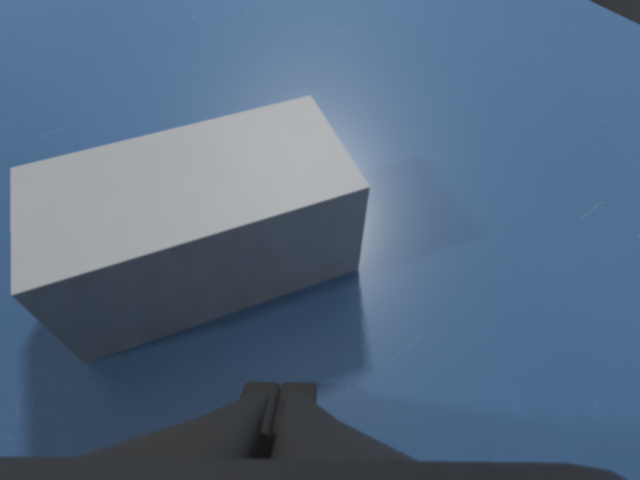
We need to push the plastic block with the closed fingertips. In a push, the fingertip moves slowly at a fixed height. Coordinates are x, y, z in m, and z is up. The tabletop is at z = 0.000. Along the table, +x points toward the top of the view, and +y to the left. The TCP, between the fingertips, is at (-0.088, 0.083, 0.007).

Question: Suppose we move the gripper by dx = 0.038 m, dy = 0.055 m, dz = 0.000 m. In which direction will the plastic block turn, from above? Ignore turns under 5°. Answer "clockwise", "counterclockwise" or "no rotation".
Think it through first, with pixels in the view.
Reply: The push goes from (280, 400) to (114, 280).
In the view, it goes mostly left.
The center of mass is at (202, 223). Projected to the push's height, it's at (210, 249).
The push's line passes below the center of mass.
Pushing left, below the center of mass, turns it clockwise.
Answer: clockwise
